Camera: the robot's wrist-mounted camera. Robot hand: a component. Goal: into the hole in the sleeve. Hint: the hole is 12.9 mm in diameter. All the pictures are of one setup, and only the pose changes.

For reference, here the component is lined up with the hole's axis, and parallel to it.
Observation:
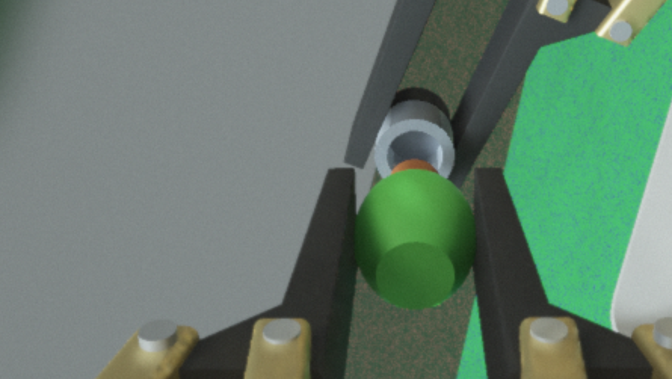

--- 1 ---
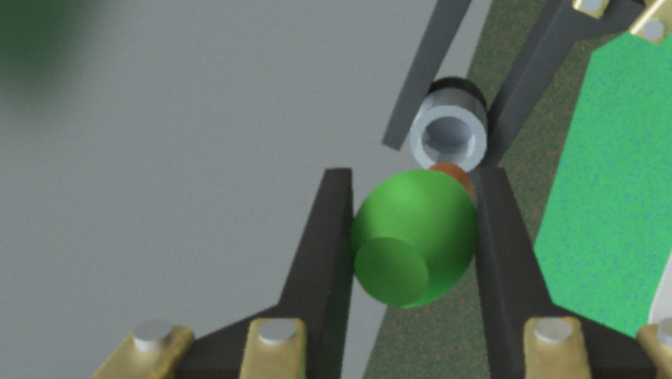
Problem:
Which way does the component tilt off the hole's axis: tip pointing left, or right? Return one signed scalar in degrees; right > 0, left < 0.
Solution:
12
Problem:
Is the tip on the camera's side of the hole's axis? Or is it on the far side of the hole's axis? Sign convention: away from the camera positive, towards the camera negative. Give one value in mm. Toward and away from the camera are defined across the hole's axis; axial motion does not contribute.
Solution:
1
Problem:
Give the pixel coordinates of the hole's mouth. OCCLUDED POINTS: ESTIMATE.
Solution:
(448, 141)

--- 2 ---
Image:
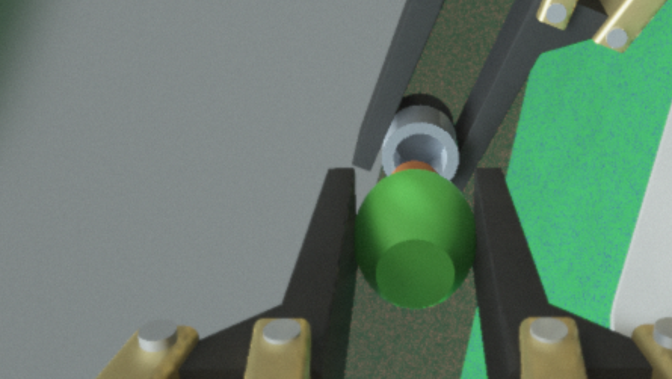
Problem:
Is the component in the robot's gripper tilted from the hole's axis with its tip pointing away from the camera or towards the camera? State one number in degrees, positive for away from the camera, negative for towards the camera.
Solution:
0
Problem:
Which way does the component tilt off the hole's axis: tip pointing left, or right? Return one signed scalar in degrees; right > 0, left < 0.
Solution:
0
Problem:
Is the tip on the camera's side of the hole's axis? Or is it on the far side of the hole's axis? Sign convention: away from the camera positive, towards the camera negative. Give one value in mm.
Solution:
-3
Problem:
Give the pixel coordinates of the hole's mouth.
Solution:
(420, 158)

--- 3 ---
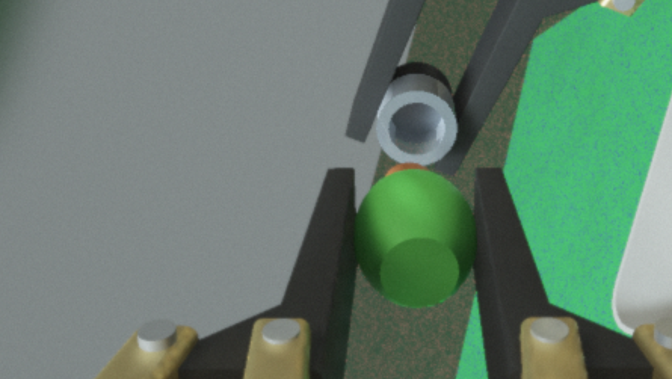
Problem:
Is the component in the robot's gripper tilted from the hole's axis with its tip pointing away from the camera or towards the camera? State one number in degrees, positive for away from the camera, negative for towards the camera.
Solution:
2
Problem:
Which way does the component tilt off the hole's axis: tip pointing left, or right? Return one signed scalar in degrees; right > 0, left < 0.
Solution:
-3
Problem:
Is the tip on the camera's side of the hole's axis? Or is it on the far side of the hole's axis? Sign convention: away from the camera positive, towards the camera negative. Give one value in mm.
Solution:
7
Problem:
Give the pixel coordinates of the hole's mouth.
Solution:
(416, 129)
